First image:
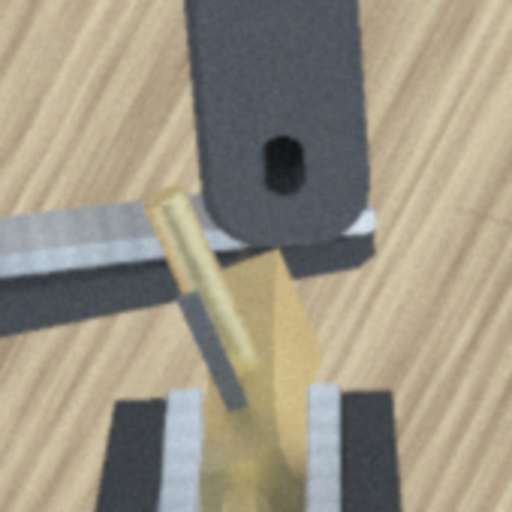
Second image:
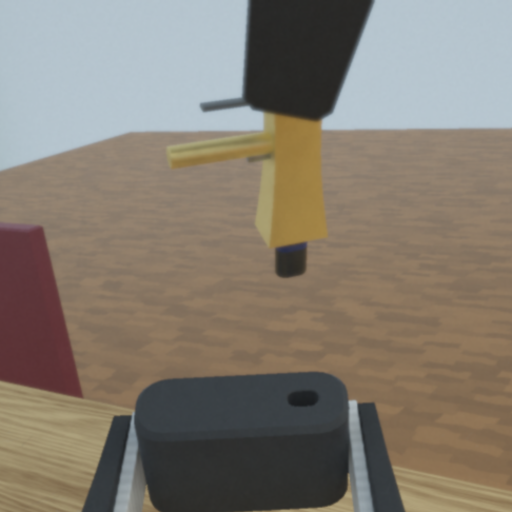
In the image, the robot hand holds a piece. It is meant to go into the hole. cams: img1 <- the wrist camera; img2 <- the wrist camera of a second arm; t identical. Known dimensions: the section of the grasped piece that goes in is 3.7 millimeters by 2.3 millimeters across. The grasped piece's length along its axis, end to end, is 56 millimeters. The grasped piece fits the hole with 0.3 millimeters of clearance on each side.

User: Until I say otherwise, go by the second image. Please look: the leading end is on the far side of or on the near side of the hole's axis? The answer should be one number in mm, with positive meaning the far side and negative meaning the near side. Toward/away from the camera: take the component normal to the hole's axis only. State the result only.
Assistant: -1

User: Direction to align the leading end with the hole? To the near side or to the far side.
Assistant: far side

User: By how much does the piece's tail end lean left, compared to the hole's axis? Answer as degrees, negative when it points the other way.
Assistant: -2

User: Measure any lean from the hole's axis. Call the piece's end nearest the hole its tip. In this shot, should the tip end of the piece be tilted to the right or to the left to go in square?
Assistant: It should be tilted to the right.

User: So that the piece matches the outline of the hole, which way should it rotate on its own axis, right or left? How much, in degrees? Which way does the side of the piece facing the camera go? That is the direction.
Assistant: 18 degrees left

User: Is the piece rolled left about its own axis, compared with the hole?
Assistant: no

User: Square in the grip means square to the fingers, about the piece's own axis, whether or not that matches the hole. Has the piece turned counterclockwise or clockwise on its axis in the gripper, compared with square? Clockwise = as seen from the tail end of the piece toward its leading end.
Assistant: counterclockwise
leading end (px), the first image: (259, 275)
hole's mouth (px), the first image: (283, 166)
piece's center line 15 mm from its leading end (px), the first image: (258, 390)
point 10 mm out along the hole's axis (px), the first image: (281, 218)
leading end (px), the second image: (290, 271)
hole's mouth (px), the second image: (302, 398)
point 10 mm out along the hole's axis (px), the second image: (301, 341)
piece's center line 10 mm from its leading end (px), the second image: (291, 196)
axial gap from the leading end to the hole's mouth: 22 mm
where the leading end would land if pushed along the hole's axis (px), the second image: (295, 404)
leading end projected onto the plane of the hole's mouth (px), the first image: (265, 153)

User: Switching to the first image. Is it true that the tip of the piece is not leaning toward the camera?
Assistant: No

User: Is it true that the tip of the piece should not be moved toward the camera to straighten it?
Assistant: Yes

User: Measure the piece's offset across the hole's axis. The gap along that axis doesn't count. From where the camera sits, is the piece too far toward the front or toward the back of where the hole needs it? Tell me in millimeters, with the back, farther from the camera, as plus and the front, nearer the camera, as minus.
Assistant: -1 mm
